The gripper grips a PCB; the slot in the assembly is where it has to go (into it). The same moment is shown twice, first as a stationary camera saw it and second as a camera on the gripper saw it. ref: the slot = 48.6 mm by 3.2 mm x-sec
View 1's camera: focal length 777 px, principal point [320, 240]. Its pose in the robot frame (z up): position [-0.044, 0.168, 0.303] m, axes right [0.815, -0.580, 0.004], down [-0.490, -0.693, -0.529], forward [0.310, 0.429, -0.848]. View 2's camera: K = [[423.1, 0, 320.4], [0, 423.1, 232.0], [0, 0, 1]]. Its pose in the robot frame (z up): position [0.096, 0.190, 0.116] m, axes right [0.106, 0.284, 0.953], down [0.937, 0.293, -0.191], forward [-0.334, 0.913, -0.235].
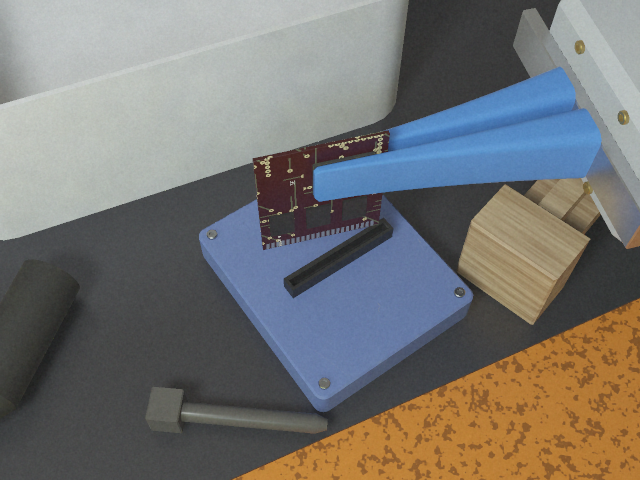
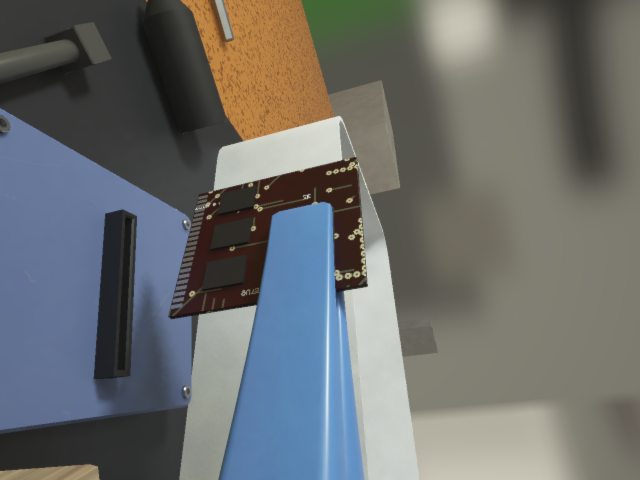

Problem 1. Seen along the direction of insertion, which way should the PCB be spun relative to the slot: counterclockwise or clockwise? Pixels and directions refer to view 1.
It should be spun counterclockwise.
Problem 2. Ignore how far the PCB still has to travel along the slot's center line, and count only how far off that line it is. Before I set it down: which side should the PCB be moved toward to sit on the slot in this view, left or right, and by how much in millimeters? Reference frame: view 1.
Right, 8 millimeters
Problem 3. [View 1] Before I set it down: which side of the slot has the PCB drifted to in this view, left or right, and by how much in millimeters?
Left, 8 millimeters
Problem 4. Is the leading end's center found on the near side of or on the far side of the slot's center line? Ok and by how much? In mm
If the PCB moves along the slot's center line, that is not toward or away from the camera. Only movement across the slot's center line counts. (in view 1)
5 mm to the near side
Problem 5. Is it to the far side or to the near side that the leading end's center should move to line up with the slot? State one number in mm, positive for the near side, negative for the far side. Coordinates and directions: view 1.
-5
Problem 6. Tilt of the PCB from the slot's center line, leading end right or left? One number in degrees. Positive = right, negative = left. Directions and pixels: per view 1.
0
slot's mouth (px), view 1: [339, 252]
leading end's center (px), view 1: [321, 235]
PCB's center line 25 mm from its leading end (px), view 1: [321, 199]
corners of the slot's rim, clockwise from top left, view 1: [289, 279], [382, 222], [387, 227], [293, 285]
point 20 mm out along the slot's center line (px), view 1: [340, 226]
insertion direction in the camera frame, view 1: [0.00, 0.53, 0.85]
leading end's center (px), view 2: [186, 250]
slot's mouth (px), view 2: [126, 289]
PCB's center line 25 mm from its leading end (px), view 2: [259, 234]
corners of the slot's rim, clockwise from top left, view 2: [126, 216], [133, 219], [126, 369], [118, 369]
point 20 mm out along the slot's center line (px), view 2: [182, 278]
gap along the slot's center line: 21 mm
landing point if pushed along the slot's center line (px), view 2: [129, 261]
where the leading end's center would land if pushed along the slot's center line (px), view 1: [320, 262]
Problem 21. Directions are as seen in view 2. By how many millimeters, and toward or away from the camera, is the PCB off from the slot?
4 mm away from the camera.
